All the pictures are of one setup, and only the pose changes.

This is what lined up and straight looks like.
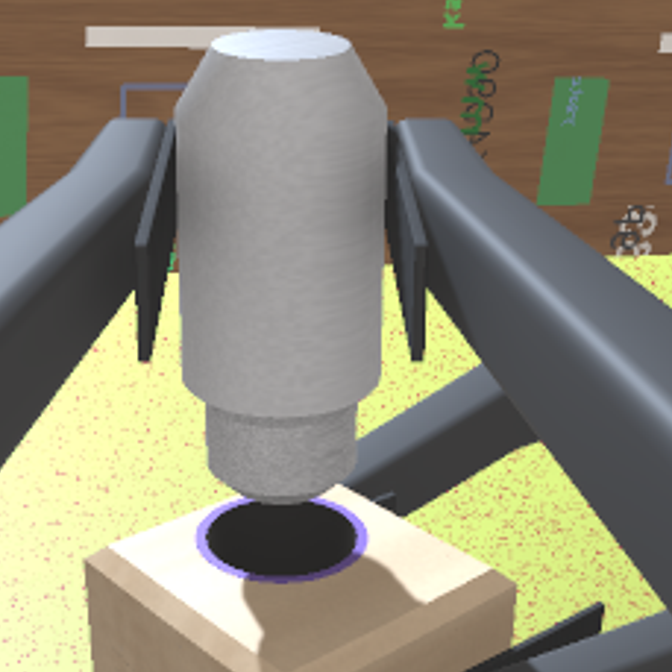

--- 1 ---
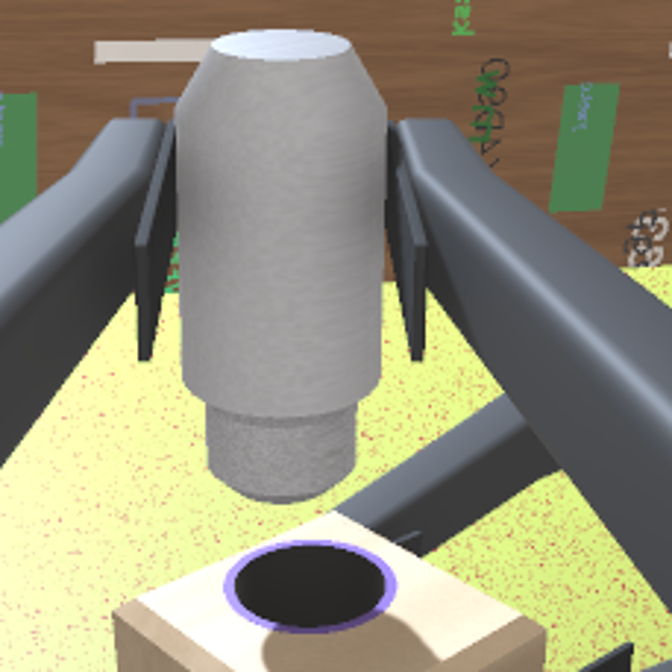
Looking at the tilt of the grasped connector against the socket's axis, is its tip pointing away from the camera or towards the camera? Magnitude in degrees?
0 degrees
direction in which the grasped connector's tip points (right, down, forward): [-0.01, 0.96, 0.27]

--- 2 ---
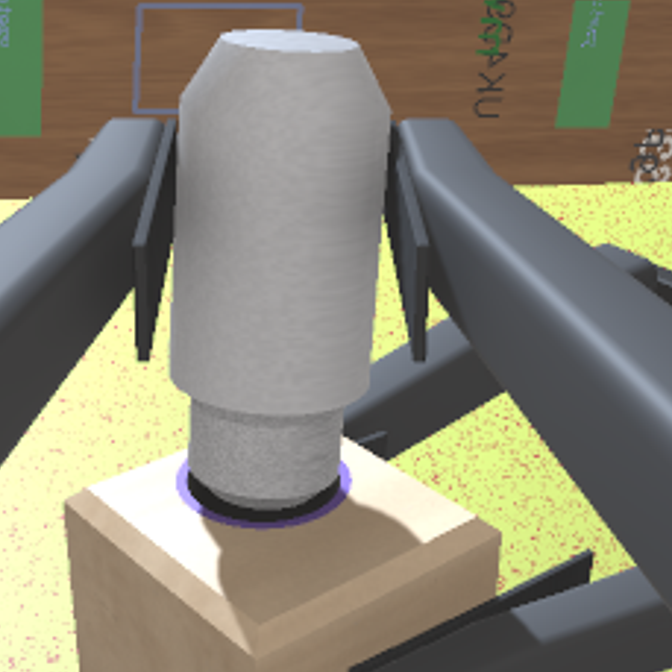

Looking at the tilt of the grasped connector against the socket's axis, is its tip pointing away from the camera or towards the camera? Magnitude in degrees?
towards, 7 degrees
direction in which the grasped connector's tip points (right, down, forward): [-0.07, 0.98, 0.21]

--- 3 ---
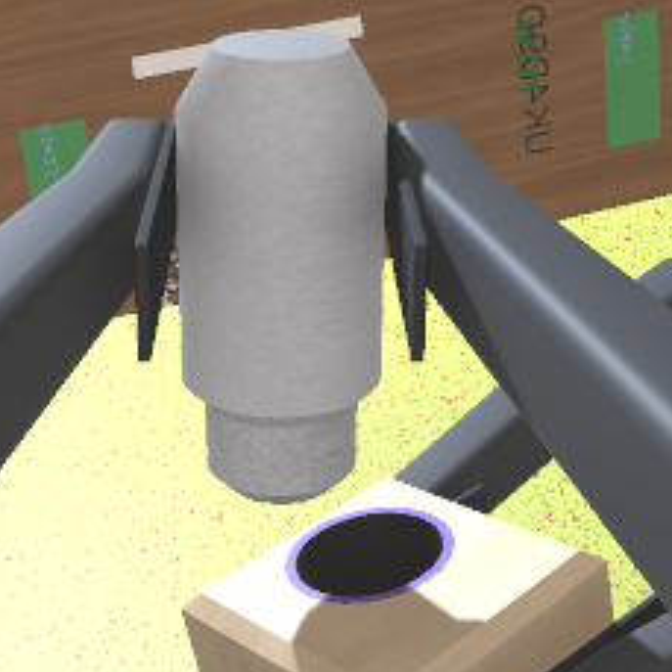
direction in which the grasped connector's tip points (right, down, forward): [-0.01, 0.96, 0.27]

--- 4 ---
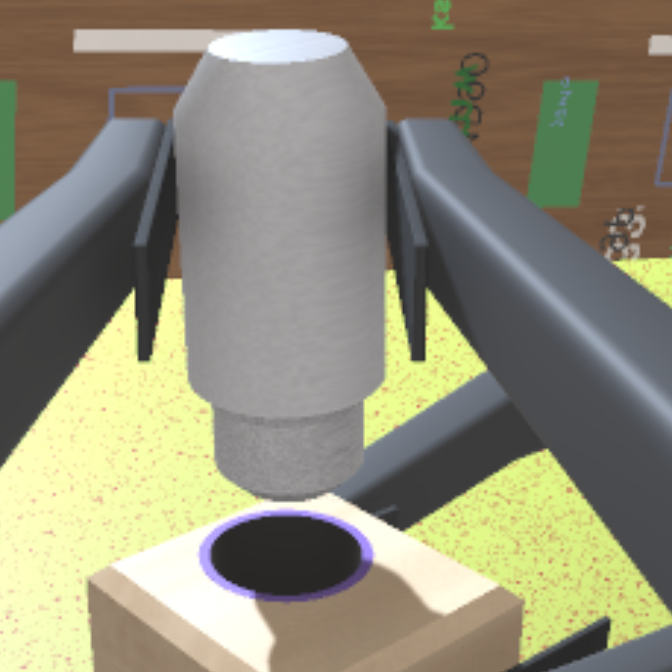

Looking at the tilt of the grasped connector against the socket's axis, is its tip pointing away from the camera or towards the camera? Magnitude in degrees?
away, 1 degree
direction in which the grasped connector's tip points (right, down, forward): [0.02, 0.96, 0.29]

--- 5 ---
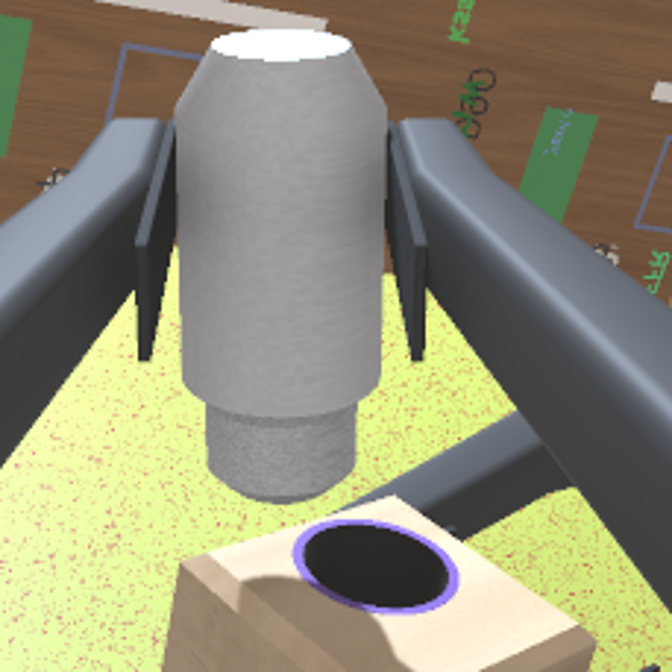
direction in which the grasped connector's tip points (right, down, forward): [-0.01, 0.96, 0.27]

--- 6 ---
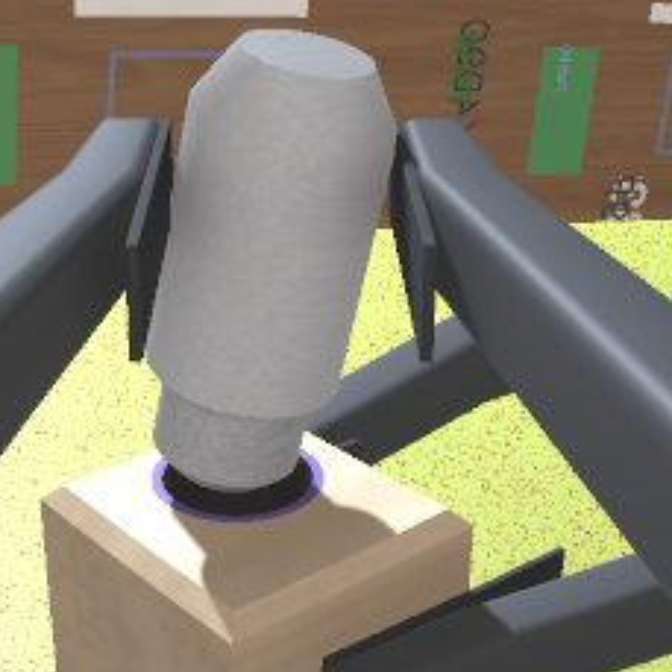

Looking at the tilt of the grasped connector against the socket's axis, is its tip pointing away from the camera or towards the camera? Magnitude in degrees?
away, 5 degrees
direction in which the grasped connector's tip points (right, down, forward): [-0.20, 0.92, 0.34]

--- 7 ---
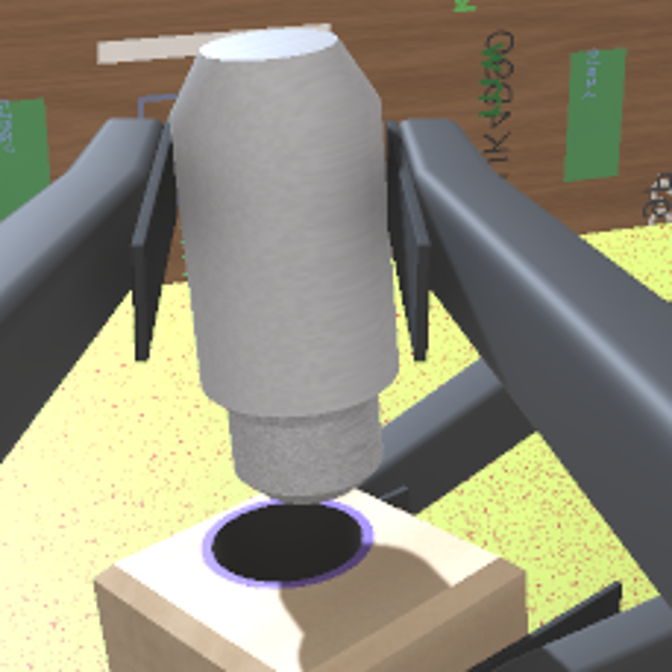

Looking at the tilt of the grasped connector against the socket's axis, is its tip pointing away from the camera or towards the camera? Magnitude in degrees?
towards, 1 degree
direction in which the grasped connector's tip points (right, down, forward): [0.08, 0.96, 0.27]
